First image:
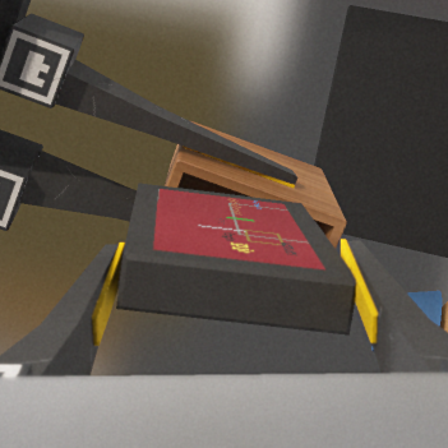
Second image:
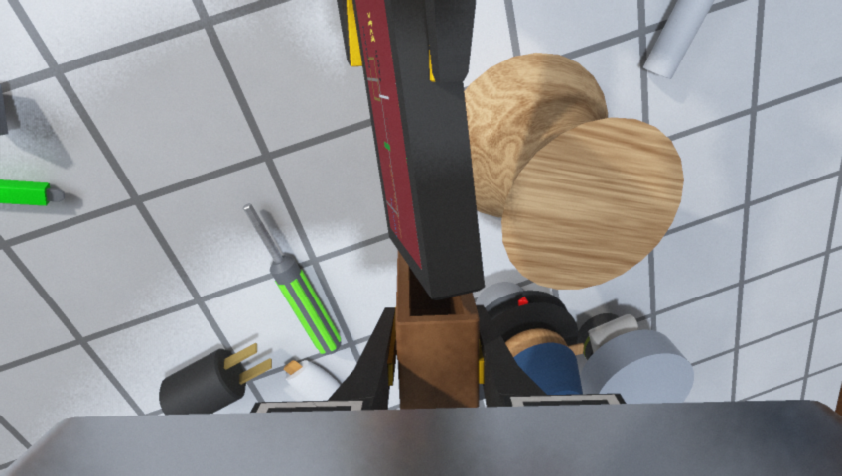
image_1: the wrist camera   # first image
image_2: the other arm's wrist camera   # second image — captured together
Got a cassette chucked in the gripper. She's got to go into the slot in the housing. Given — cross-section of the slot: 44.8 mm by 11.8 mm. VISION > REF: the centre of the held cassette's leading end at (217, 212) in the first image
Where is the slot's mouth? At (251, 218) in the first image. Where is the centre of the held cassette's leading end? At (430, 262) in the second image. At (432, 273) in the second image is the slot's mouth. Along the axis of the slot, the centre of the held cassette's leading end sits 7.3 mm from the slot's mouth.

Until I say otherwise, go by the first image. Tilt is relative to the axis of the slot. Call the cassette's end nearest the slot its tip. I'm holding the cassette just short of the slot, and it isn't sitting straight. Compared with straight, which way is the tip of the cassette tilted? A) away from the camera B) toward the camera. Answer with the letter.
A
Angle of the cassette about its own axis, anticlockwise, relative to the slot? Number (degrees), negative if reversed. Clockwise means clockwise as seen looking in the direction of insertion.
12
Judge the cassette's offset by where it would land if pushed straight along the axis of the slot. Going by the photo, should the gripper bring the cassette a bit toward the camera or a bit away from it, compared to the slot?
A bit away from the camera, 5 mm.
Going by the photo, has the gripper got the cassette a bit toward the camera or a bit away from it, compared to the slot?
A bit toward the camera, 5 mm.
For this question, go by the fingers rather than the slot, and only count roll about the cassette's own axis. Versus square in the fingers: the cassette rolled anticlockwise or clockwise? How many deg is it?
clockwise, 9°
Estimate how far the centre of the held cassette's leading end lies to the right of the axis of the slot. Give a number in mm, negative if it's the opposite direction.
-9
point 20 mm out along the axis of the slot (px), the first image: (254, 244)
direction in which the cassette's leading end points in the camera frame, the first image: [-0.05, -0.15, 0.99]
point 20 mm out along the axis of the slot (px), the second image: (430, 196)
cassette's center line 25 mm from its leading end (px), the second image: (416, 154)
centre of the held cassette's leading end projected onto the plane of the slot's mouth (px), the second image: (431, 291)
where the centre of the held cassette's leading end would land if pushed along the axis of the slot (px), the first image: (217, 203)
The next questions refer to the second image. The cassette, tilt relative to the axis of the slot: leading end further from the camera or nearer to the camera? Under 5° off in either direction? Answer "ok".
ok
